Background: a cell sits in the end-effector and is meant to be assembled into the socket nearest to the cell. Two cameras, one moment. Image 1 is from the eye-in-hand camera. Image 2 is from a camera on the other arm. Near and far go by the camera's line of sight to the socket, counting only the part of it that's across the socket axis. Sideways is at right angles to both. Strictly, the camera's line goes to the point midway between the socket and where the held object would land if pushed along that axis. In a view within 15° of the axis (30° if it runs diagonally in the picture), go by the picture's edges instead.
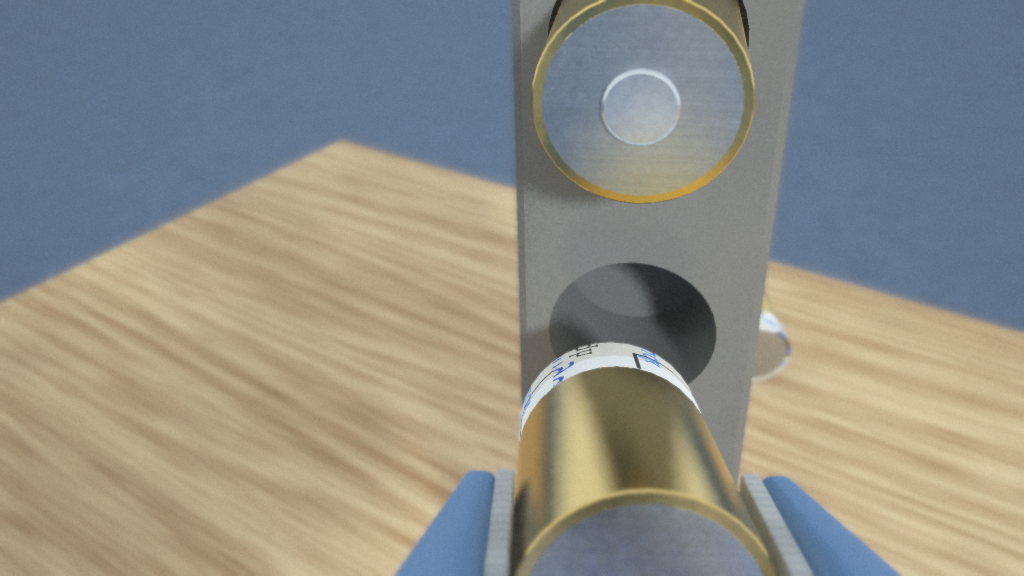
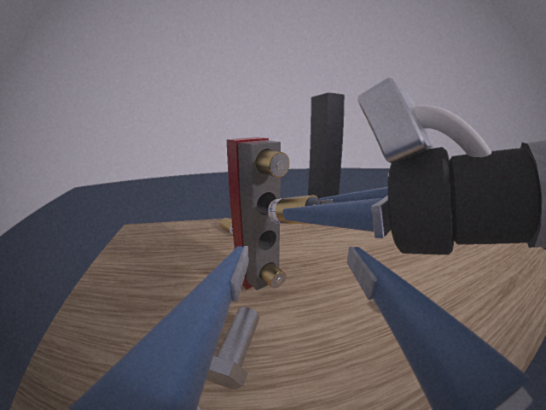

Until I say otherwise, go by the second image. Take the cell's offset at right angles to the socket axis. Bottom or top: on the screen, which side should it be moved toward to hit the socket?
top
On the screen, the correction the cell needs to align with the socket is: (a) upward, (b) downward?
(a) upward
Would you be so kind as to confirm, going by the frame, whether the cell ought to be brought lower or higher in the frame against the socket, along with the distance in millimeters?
Higher, 2 mm
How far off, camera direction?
1 mm too close to the camera.
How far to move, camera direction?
1 mm away from the camera.
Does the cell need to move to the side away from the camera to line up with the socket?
Yes
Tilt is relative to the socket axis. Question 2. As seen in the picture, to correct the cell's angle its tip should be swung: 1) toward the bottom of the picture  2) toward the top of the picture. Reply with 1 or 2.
2
